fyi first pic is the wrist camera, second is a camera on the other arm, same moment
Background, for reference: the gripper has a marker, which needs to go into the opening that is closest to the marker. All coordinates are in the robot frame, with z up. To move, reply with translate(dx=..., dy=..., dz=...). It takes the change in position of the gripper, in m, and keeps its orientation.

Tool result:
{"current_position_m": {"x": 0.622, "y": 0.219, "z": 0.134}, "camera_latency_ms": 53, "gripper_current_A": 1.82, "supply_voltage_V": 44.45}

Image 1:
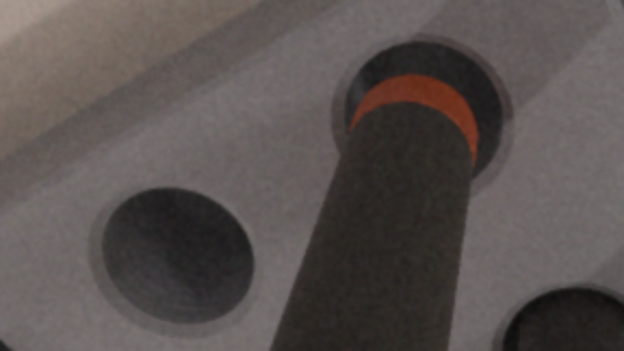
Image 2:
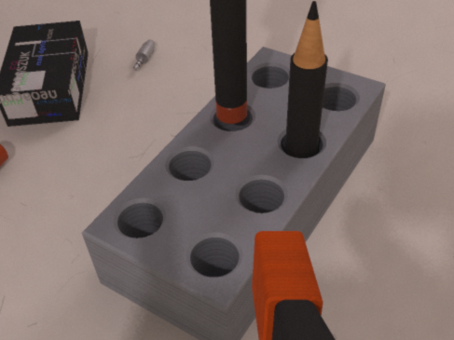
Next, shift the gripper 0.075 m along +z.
translate(dx=0.000, dy=0.000, dz=0.075)
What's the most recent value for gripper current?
1.82 A
